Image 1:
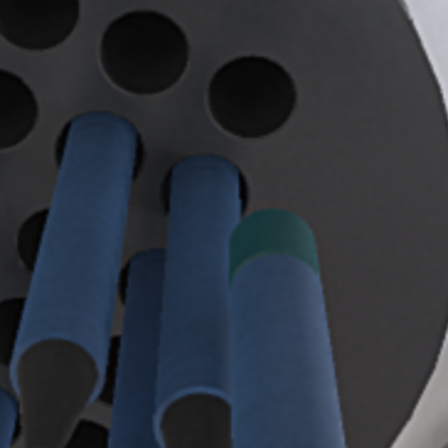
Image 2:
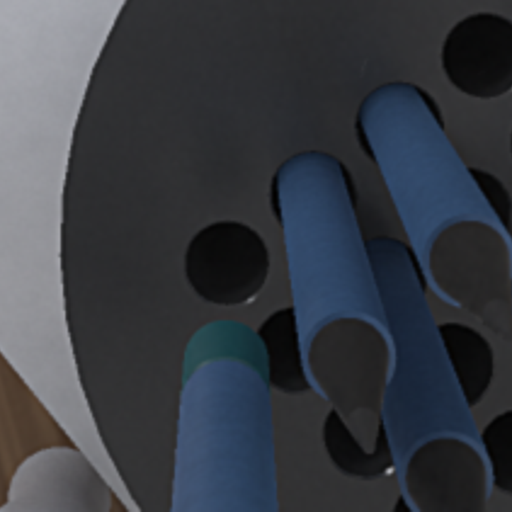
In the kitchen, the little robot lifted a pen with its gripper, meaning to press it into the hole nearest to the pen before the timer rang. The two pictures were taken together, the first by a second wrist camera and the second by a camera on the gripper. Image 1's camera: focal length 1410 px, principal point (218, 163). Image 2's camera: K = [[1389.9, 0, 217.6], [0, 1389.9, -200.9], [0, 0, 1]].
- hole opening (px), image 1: (251, 98)
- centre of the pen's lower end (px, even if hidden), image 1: (271, 244)
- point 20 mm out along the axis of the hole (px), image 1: (254, 157)
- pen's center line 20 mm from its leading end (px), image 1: (279, 335)
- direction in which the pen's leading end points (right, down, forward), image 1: [0.00, -0.39, 0.92]
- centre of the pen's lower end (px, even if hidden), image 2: (226, 358)
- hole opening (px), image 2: (227, 264)
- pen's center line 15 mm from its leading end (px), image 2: (225, 419)
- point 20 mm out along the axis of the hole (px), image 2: (227, 318)
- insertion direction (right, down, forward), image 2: [0.00, -0.01, 1.00]
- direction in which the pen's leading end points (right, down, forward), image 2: [0.01, -0.01, 1.00]
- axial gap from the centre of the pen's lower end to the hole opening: 39 mm
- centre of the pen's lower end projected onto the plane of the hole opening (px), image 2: (225, 245)
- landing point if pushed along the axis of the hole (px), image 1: (261, 114)

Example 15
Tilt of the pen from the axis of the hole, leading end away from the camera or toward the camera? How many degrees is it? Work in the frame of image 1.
away, 1°

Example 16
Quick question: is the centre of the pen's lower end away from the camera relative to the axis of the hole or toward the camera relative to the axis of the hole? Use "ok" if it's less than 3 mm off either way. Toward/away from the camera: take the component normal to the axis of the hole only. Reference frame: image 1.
ok

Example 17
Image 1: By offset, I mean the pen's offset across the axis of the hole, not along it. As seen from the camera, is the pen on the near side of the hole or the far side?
far
